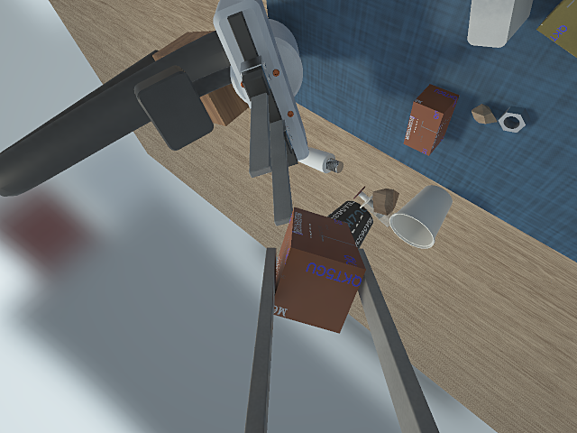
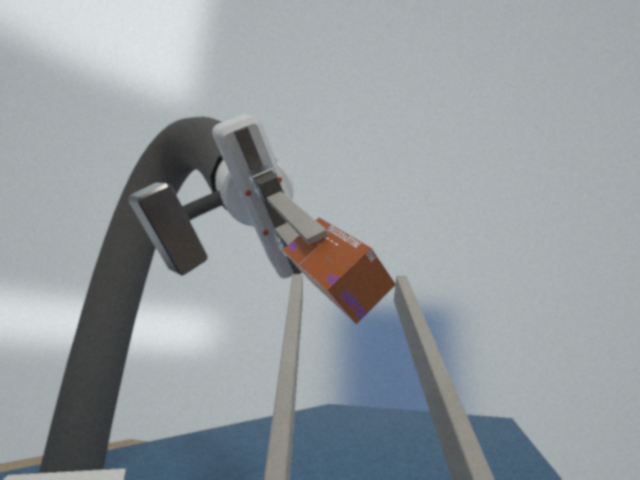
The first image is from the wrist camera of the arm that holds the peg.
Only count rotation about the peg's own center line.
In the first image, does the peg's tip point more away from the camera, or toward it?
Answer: Away

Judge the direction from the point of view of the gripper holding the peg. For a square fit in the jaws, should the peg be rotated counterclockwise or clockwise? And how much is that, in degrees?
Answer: Counterclockwise, 16 degrees

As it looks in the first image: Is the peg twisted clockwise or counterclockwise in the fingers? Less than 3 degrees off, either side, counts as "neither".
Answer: Clockwise
